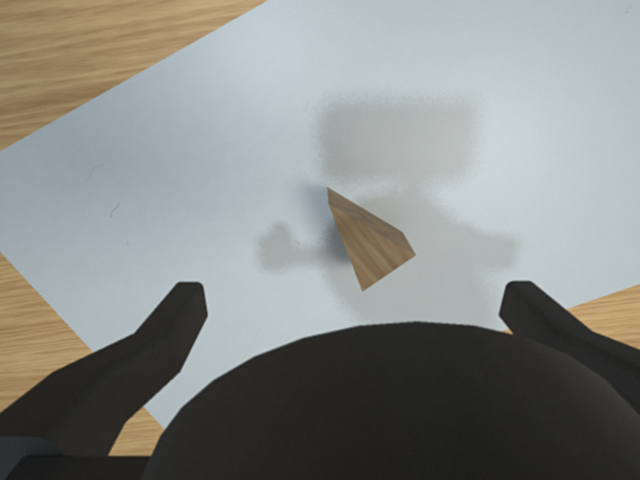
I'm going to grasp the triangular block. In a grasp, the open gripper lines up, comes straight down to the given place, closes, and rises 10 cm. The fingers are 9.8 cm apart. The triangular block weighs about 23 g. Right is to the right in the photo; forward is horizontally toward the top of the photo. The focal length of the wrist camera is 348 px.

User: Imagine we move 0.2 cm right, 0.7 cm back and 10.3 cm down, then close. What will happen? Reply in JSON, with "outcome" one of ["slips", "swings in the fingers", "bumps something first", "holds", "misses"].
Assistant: {"outcome": "holds"}
